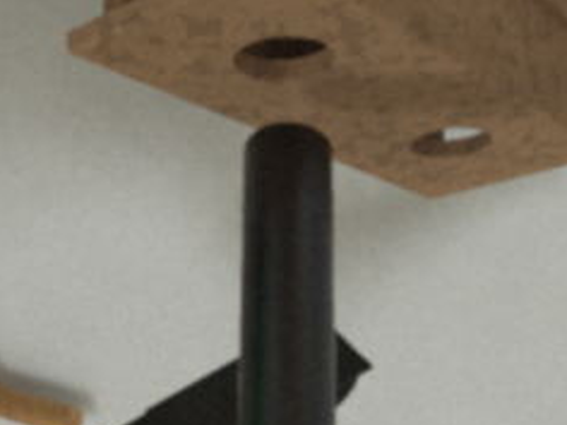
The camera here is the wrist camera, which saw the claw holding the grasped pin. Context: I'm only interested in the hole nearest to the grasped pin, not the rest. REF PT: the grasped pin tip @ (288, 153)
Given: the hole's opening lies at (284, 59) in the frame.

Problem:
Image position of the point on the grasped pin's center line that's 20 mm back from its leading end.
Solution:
(287, 306)
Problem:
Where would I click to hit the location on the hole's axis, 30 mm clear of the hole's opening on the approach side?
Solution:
(297, 338)
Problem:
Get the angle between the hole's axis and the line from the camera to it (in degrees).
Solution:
67
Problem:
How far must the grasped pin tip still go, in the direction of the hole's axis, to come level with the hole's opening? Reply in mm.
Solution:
7.8 mm
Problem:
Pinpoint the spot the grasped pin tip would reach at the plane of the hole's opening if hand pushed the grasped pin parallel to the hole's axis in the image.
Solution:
(284, 83)
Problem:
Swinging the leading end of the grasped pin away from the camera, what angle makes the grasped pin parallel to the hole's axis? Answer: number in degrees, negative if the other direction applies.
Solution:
-20
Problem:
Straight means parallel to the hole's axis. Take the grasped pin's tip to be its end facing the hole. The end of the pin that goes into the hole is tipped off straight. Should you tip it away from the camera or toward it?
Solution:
toward
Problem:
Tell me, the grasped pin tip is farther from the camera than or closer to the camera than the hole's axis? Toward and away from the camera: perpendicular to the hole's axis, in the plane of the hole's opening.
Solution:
farther
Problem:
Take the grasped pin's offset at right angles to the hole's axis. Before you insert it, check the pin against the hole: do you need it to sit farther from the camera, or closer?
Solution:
Closer
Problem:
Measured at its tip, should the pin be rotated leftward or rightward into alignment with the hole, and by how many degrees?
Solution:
Leftward, 2°
